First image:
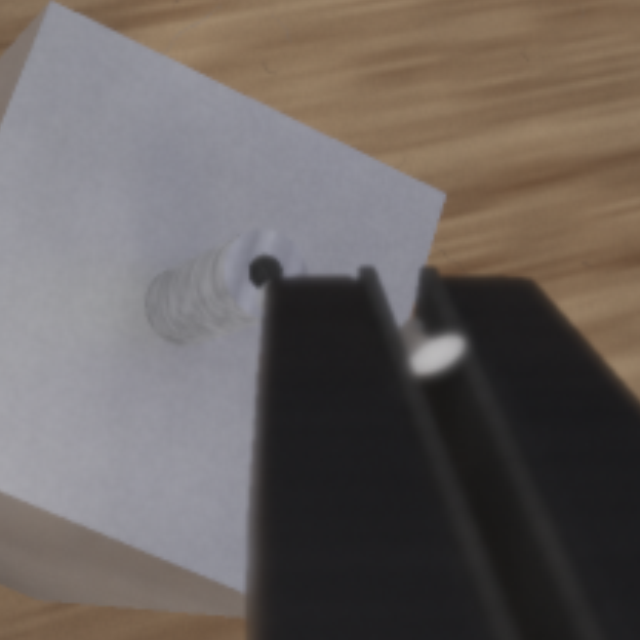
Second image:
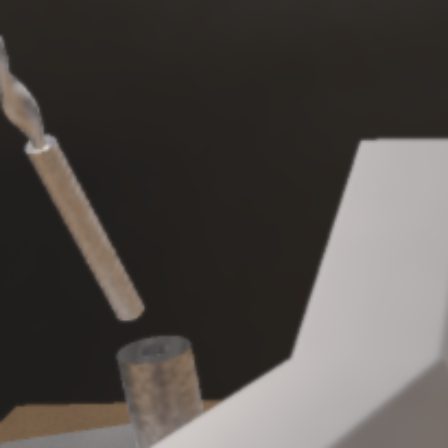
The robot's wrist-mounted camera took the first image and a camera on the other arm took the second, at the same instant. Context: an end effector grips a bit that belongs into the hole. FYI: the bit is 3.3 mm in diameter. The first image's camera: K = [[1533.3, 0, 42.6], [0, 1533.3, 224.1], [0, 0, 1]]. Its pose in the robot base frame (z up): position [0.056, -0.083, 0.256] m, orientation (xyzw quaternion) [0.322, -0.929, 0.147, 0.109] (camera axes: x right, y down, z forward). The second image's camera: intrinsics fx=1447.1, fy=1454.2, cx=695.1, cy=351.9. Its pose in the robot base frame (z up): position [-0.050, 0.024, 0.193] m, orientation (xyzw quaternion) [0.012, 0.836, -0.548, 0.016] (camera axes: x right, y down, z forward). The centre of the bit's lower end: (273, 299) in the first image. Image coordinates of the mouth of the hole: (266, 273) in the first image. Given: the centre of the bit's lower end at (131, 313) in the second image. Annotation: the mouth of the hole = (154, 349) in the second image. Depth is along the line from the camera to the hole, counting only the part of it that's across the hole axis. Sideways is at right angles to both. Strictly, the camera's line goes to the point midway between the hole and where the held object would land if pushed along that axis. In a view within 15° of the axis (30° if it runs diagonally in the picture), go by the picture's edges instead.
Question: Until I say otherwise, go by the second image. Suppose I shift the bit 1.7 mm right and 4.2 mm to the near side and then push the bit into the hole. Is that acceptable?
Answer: Not yet. That move goes the wrong way. Swing the bit's back end 13 degrees right and 17 degrees to the far side, pivoting on its leading end. Shift the bit 1.7 mm right and 4.2 mm to the far side. Then push it straight in.
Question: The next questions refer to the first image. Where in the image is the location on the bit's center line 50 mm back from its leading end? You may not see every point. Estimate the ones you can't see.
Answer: (408, 345)
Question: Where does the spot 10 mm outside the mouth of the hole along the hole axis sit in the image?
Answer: (314, 254)
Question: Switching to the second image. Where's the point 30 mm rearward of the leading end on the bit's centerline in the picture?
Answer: (19, 105)
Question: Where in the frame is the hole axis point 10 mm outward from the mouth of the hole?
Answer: (138, 274)
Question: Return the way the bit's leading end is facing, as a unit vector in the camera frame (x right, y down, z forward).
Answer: [0.13, 0.71, 0.69]
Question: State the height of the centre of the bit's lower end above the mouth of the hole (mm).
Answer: 6.8 mm
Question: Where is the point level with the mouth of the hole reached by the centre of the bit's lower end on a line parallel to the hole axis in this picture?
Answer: (142, 364)
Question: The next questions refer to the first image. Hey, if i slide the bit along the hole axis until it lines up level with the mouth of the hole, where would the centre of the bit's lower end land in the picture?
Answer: (242, 310)
